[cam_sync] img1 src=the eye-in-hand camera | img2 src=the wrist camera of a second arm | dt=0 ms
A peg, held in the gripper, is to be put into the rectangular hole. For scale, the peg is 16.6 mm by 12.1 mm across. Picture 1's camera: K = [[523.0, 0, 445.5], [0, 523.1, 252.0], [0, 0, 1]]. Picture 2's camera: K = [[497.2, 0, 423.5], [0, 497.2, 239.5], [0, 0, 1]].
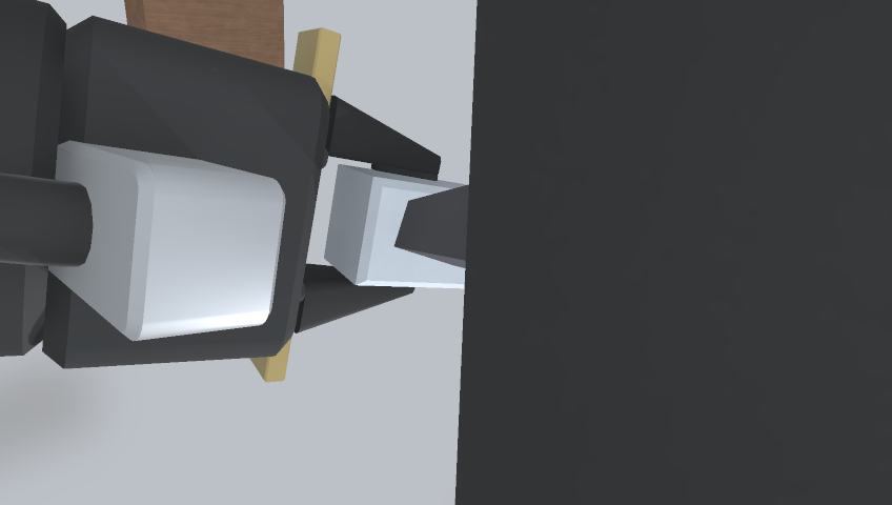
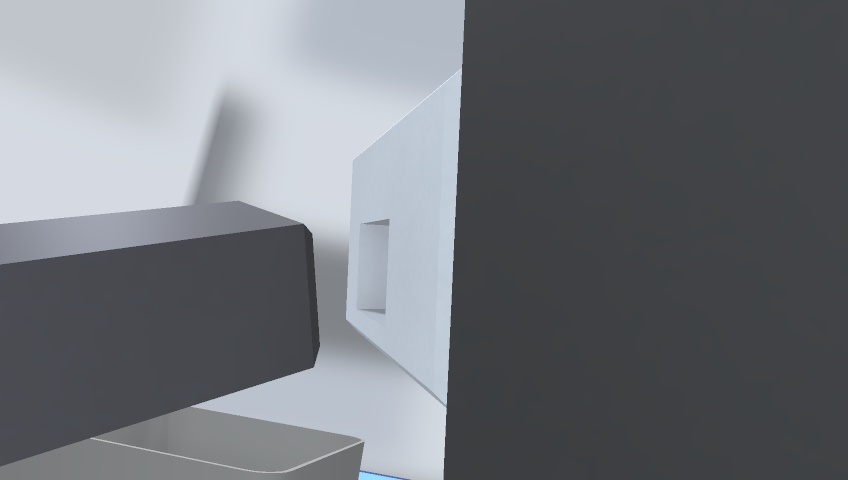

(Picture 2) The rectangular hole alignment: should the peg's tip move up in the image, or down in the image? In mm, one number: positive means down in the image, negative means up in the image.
-0.6

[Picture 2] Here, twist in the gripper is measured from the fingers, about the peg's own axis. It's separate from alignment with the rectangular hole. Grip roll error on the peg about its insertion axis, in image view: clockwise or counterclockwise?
clockwise

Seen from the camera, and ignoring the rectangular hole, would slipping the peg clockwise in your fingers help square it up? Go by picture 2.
No

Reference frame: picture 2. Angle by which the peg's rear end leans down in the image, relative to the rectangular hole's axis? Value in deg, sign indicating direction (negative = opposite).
+12

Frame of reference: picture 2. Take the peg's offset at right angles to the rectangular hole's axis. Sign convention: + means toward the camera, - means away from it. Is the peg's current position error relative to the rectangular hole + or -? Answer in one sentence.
The error is +.

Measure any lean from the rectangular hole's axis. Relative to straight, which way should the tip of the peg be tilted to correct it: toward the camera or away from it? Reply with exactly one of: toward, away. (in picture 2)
toward

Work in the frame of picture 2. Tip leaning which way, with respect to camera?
Away from the camera.

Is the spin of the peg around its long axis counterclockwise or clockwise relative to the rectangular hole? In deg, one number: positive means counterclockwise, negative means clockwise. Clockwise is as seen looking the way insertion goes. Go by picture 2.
-11

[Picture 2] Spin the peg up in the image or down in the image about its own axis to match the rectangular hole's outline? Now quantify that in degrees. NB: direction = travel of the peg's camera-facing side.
11° up
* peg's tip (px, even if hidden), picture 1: (430, 233)
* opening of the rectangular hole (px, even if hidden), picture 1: (455, 228)
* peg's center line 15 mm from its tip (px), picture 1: (446, 234)
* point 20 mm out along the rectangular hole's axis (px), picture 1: (495, 245)
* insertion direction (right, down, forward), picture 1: [-0.50, -0.26, 0.82]
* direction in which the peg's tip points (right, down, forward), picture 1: [-0.26, -0.04, 0.96]
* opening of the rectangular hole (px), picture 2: (370, 269)
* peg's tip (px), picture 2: (284, 272)
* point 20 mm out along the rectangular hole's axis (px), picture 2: (204, 264)
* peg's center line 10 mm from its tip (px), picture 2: (167, 294)
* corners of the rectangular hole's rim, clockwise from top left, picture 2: (360, 223), (389, 218), (384, 327), (356, 309)
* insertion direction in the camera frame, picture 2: [0.95, 0.04, 0.32]
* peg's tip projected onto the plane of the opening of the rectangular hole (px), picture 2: (403, 275)
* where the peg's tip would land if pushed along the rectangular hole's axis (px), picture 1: (410, 223)

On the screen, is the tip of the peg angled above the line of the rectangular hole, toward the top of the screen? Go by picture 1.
No
